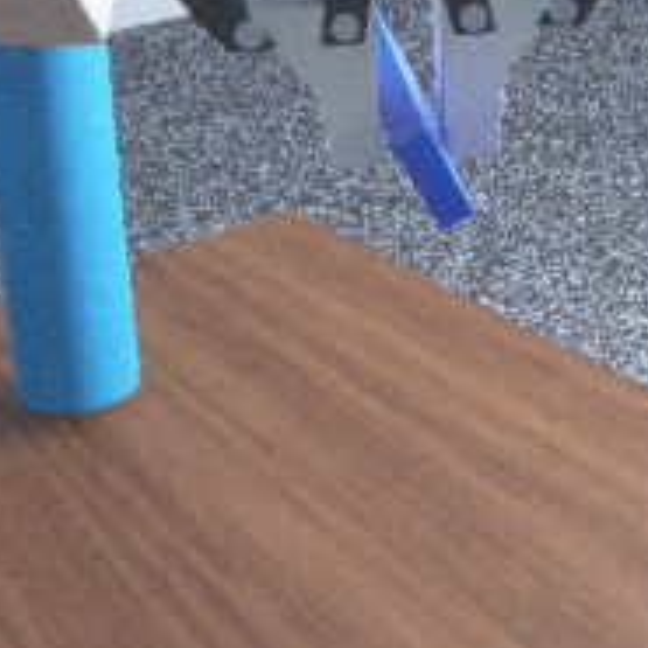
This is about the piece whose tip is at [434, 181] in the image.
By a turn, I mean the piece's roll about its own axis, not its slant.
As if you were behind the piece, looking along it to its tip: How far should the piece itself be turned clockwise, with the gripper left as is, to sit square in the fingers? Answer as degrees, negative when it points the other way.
-25
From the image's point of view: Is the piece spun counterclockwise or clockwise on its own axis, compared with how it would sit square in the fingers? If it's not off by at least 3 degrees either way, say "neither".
counterclockwise
